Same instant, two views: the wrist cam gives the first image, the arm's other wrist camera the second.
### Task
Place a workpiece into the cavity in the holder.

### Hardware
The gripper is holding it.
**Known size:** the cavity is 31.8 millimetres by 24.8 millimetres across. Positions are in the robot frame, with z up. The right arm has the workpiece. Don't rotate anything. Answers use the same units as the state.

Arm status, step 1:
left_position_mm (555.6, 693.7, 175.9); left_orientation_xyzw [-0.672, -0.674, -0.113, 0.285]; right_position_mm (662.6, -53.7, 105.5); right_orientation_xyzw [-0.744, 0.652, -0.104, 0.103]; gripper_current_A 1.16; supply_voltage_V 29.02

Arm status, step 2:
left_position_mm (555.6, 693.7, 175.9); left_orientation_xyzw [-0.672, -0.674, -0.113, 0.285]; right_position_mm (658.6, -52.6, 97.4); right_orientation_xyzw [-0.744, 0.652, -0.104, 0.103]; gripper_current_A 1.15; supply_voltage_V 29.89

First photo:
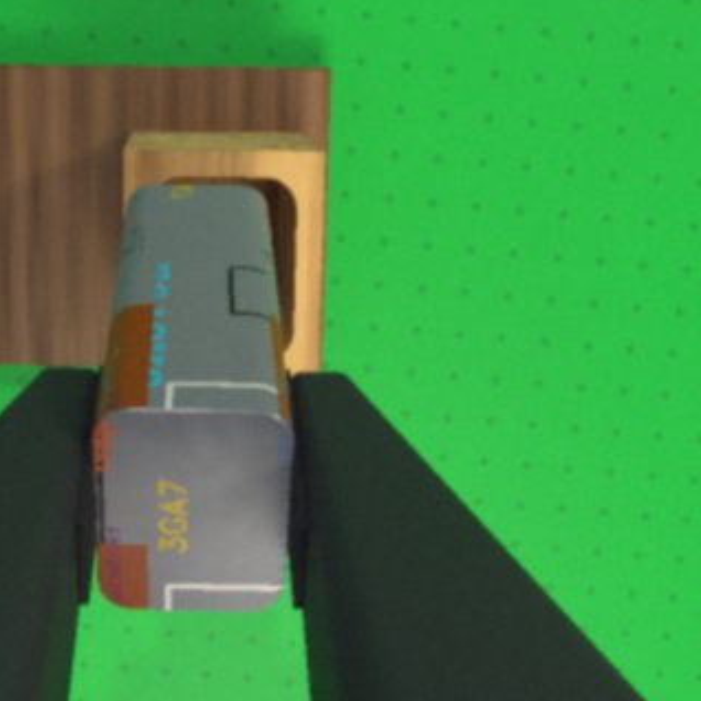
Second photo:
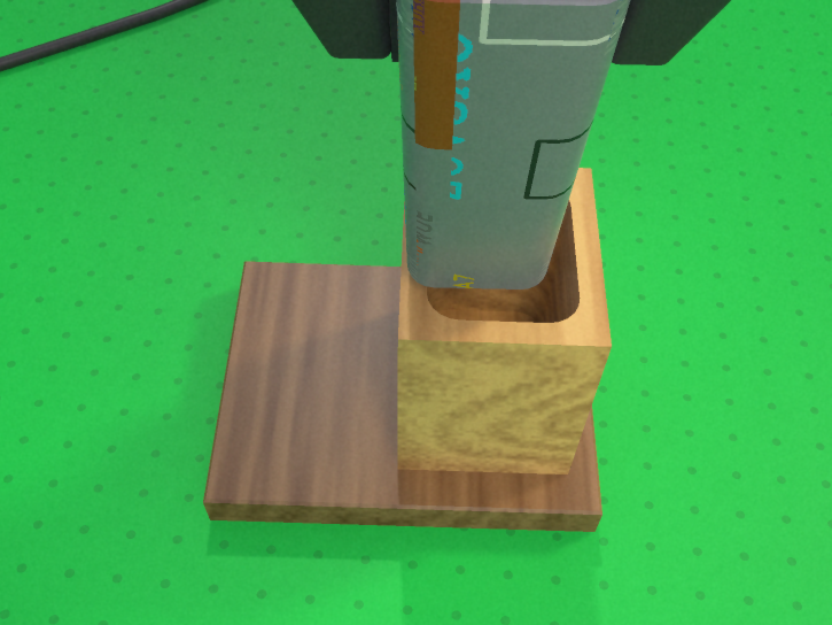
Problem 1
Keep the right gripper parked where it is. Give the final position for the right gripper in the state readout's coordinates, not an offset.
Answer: (658.6, -52.6, 97.4)
